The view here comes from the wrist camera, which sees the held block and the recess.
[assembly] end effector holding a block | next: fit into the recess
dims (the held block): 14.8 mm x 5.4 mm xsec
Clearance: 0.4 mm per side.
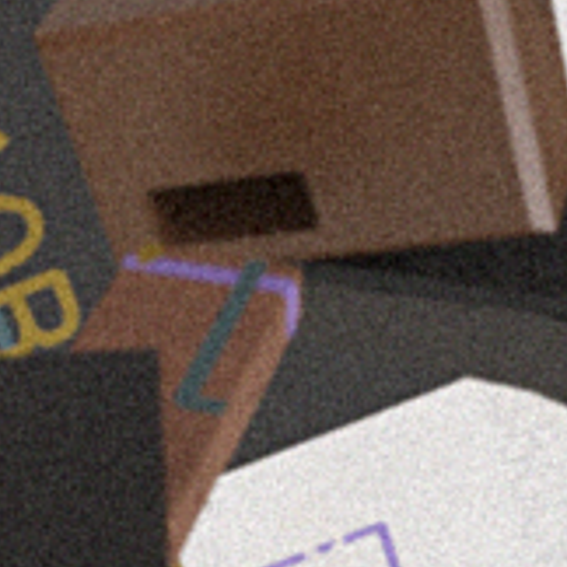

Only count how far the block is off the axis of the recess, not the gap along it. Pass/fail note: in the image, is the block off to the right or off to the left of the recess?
Off to the right

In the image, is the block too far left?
No

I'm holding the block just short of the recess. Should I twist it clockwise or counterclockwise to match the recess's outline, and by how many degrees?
Counterclockwise, 16.0 degrees.

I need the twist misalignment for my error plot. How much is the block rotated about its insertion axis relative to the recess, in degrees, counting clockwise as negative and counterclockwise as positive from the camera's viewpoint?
-16.0°

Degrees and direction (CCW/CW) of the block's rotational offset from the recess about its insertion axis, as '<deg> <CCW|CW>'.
16.0 CW
